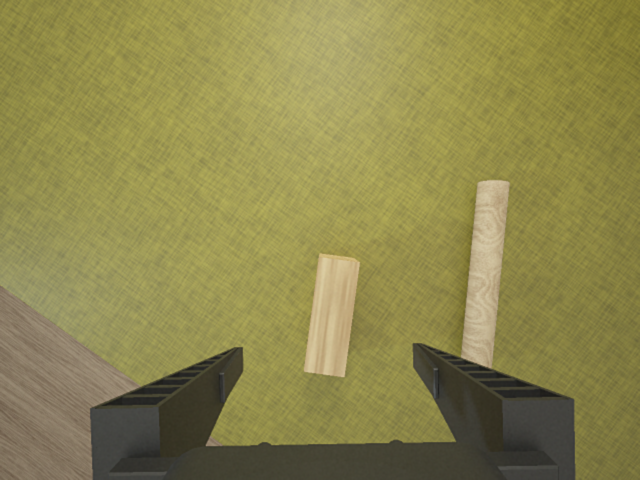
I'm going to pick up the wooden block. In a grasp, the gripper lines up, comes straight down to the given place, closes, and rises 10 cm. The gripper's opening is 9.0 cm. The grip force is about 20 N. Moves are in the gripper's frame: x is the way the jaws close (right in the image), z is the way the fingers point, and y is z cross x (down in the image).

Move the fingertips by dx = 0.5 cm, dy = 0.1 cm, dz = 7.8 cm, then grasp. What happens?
The fingers miss it, and close on air.

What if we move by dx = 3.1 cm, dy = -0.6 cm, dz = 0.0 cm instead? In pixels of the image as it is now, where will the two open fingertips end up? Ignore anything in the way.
(301, 346) and (471, 342)

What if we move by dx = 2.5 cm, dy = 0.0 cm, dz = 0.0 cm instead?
(290, 357) and (460, 354)

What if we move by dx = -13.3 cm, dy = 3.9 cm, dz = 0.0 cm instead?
(2, 434) and (167, 431)

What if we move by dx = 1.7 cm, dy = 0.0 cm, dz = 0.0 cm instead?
(274, 358) and (444, 354)

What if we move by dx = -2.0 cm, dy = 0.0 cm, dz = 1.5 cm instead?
(217, 348) and (371, 345)

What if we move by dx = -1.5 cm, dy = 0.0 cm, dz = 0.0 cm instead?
(215, 360) and (384, 356)

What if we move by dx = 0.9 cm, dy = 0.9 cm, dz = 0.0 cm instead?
(261, 374) and (430, 370)

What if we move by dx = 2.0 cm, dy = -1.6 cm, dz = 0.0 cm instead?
(280, 327) and (450, 323)
